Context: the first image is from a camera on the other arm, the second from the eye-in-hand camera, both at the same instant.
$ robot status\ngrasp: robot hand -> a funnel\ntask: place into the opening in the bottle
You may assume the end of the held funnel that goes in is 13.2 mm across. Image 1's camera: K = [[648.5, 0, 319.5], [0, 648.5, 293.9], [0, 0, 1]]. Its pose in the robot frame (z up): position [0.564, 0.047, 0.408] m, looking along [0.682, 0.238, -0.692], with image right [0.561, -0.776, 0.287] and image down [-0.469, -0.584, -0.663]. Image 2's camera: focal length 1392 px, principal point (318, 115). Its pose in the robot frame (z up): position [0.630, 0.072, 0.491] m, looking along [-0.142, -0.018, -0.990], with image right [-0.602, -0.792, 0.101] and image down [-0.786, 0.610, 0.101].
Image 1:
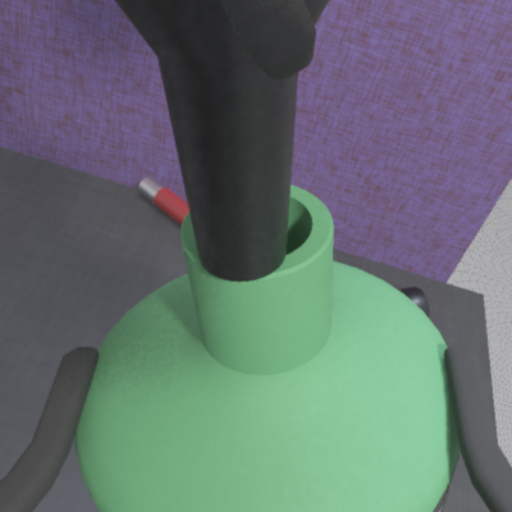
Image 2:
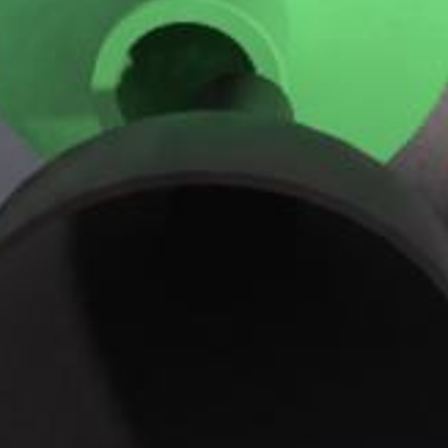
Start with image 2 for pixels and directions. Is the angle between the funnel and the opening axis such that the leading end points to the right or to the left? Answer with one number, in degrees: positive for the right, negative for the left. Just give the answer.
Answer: -0.5
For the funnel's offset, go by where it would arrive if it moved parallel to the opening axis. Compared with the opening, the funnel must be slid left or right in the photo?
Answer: Left
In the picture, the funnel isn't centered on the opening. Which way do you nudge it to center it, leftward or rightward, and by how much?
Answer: Leftward, 5.7 mm
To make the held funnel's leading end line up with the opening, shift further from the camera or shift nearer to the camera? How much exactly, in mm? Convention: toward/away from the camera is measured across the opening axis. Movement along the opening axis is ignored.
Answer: nearer, 2.0 mm
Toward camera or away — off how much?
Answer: 2.0 mm away from the camera.
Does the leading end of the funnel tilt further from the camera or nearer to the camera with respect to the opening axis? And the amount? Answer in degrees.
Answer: further, 1.9°
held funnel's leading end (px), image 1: (242, 251)
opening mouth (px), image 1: (257, 224)
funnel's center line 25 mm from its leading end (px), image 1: (228, 52)
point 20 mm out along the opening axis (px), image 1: (244, 78)
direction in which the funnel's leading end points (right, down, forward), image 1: [-0.03, 0.69, 0.72]
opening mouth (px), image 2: (187, 90)
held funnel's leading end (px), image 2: (241, 121)
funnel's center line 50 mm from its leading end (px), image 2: (216, 384)
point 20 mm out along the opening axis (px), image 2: (168, 172)
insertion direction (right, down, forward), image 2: [-0.01, -0.37, 0.93]
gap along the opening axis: 0.7 mm
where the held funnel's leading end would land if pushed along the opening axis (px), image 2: (241, 119)
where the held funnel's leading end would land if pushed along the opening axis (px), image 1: (243, 255)
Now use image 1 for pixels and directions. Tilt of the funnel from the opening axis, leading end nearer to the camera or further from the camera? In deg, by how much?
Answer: further, 0.5°
